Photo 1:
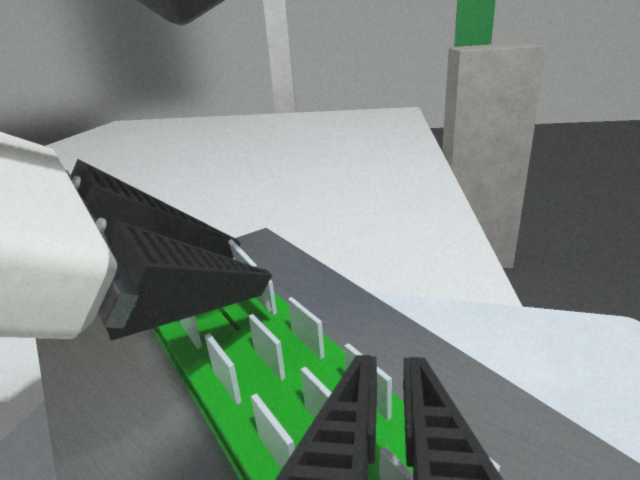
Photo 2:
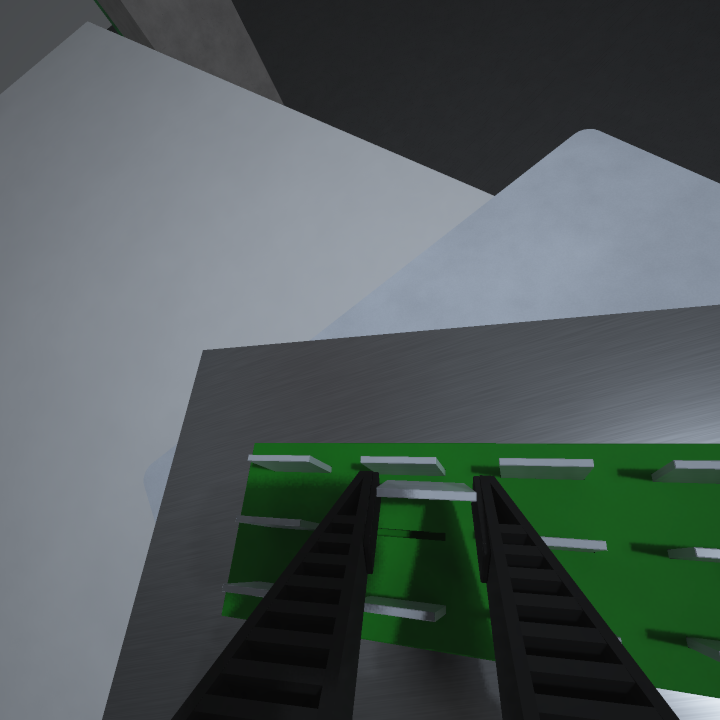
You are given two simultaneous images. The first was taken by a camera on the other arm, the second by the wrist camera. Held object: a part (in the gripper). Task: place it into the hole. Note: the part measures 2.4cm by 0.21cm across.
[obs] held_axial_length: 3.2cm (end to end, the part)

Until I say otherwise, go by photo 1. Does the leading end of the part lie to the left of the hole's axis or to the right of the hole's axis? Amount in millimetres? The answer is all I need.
Right, 16 mm
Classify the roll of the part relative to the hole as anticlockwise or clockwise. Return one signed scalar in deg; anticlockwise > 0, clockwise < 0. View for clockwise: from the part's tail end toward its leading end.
0
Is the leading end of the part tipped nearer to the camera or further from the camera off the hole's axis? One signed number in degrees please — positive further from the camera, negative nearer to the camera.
14
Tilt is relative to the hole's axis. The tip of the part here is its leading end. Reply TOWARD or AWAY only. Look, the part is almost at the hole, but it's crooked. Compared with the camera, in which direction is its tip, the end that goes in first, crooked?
AWAY
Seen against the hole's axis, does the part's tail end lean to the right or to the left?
Left
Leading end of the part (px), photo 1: (258, 297)
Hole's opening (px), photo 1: (229, 318)
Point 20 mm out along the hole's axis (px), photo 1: (222, 285)
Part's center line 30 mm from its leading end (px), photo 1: (242, 255)
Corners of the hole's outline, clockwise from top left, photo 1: (217, 308), (221, 307), (241, 329), (237, 331)
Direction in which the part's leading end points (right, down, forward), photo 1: [0.13, 0.74, 0.66]
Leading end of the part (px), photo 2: (425, 484)
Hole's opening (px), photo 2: (408, 534)
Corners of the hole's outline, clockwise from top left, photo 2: (373, 527), (445, 532), (445, 541), (372, 535)
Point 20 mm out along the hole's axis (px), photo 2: (393, 529)
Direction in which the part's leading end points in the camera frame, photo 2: [0.15, 0.22, 0.96]
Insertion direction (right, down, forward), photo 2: [0.32, 0.42, 0.85]
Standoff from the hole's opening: 10 mm
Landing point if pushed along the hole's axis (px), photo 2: (430, 489)
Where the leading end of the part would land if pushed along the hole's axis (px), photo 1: (260, 314)
